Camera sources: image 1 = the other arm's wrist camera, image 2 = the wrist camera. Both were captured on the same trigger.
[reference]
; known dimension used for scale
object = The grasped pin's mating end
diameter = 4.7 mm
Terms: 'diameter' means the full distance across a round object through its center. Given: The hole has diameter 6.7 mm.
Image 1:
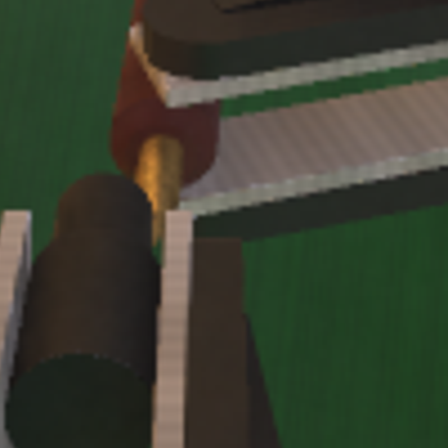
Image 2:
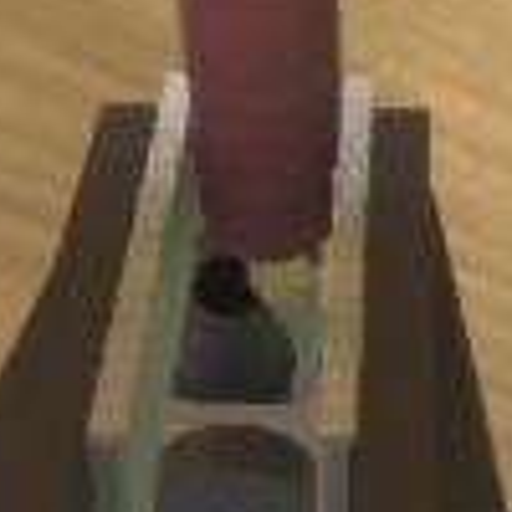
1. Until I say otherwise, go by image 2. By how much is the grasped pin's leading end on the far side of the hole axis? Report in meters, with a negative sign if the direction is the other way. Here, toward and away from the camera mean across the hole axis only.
-0.0044
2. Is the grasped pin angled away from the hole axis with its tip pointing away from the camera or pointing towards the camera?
away
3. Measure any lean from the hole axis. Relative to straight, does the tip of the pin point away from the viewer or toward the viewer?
away
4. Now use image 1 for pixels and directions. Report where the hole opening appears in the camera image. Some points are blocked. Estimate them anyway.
(105, 212)
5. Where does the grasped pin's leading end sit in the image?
(149, 245)
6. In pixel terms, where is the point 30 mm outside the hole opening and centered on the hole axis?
(122, 65)
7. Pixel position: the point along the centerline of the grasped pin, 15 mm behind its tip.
(161, 158)
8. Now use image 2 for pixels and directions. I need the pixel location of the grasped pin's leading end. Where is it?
(279, 318)
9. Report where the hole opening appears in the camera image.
(230, 285)
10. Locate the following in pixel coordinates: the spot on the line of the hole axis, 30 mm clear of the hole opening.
(231, 64)
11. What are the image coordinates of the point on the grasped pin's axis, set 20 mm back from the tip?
(270, 184)
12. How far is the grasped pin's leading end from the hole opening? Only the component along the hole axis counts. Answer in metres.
0.0016 m
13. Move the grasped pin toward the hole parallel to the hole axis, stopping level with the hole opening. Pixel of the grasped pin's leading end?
(279, 328)
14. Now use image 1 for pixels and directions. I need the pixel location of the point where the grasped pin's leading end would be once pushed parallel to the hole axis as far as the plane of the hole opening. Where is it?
(149, 254)
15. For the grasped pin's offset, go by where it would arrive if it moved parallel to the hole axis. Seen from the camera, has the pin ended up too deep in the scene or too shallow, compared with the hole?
Too deep
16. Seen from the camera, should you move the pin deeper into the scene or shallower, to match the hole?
Shallower
